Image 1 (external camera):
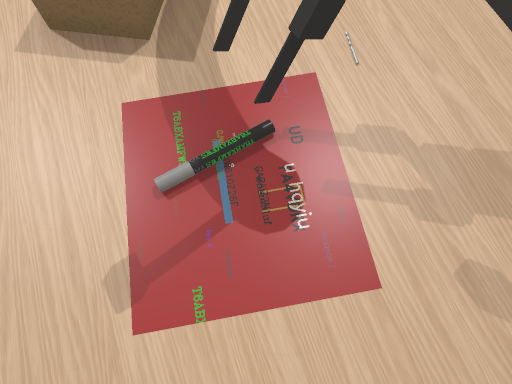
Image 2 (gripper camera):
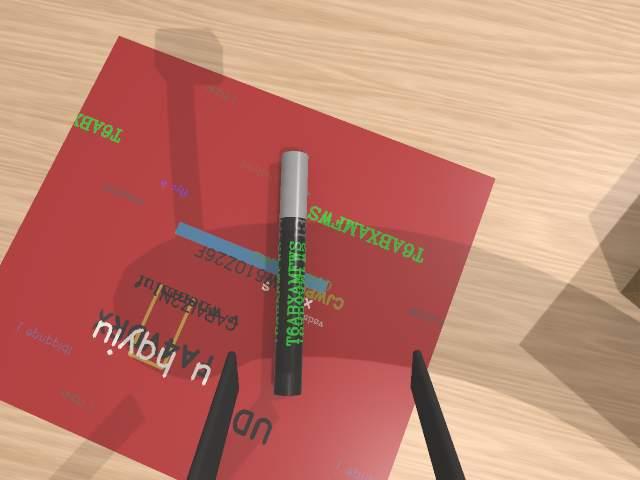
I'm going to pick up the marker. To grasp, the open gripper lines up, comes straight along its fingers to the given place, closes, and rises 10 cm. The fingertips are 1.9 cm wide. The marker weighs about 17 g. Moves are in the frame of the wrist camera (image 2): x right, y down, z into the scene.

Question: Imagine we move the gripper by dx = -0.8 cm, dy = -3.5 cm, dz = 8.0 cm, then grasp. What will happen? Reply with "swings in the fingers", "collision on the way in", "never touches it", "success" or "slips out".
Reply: success

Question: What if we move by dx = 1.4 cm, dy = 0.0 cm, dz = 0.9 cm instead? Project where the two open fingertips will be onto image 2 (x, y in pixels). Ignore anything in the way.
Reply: (275, 364) and (440, 362)

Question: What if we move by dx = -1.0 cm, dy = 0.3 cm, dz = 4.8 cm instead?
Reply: (235, 348) and (372, 347)

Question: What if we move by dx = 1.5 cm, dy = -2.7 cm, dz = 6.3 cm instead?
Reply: (286, 287) and (414, 286)

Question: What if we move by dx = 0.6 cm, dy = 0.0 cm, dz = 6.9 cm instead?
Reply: (271, 334) and (396, 333)

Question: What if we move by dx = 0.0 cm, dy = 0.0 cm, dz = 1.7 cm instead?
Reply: (244, 360) and (403, 358)

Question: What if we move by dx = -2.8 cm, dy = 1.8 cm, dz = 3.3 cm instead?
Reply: (191, 386) and (337, 385)

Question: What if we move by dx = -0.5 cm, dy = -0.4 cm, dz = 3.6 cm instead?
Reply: (241, 339) and (385, 338)

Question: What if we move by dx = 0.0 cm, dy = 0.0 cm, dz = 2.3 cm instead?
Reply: (247, 355) and (400, 354)
